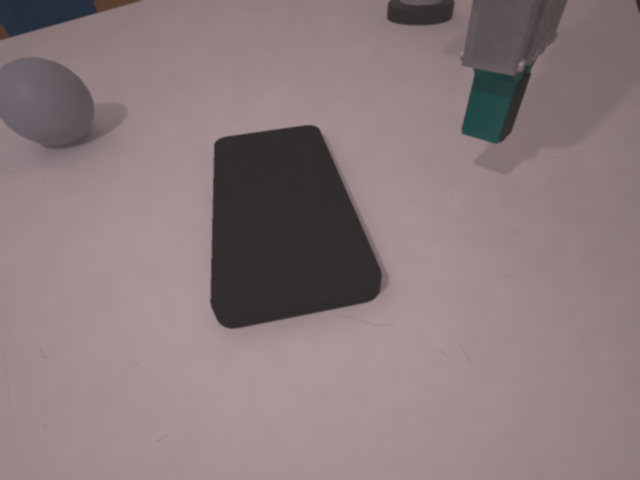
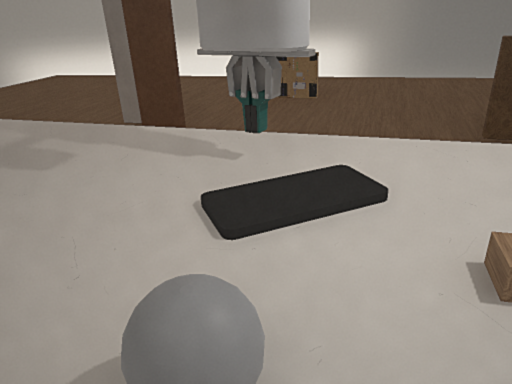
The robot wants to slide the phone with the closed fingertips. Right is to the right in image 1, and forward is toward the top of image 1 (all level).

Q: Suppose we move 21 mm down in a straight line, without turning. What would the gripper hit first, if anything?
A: Nothing
